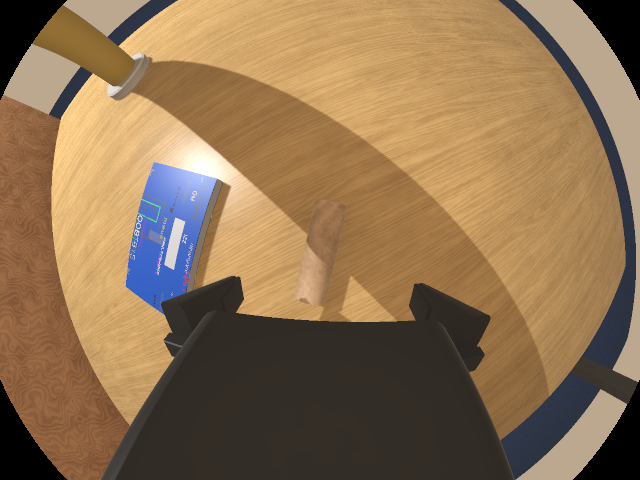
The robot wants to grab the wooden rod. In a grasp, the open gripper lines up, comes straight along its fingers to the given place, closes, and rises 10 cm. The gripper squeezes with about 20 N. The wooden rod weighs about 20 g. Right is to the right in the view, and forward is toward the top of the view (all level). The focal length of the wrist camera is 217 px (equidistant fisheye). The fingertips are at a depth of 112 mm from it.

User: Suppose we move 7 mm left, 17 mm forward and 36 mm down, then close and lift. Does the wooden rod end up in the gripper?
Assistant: No
